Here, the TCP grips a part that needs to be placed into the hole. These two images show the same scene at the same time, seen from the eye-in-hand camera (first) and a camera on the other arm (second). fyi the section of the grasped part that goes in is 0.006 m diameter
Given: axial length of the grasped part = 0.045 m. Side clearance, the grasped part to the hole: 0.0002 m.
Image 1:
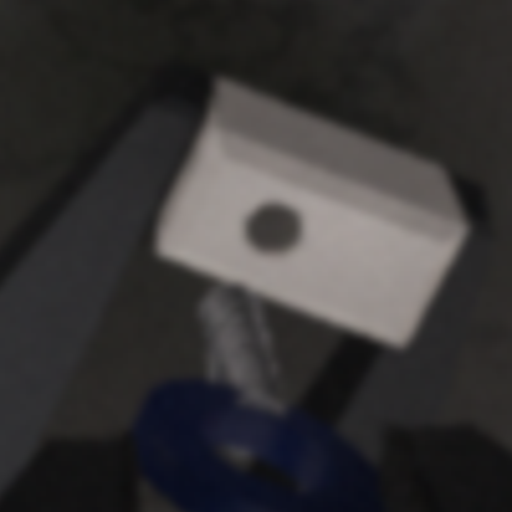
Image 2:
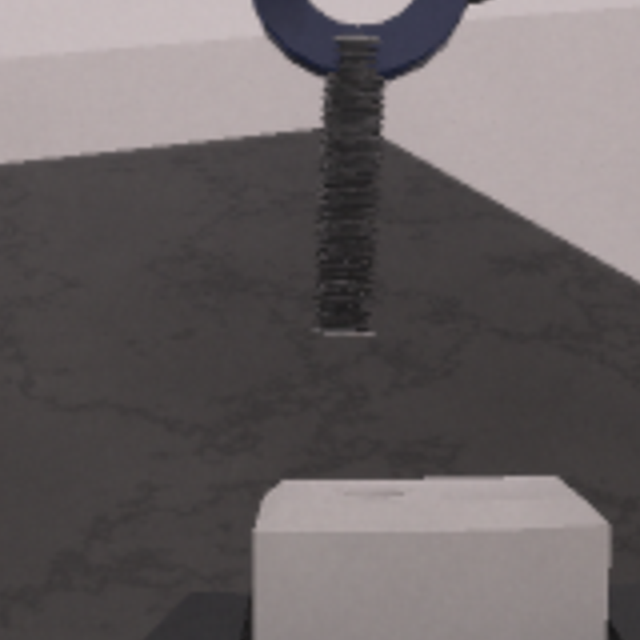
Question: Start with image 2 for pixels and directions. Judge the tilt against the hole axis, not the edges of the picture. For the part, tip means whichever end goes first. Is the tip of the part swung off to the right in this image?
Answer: No.
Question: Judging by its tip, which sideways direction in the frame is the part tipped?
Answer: Left
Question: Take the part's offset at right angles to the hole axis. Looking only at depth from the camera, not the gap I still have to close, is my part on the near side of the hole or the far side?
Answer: It's on the near side.
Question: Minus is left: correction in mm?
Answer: 3.0 mm
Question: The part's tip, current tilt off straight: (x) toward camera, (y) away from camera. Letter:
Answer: x
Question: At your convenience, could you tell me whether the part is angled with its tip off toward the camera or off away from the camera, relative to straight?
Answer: Toward
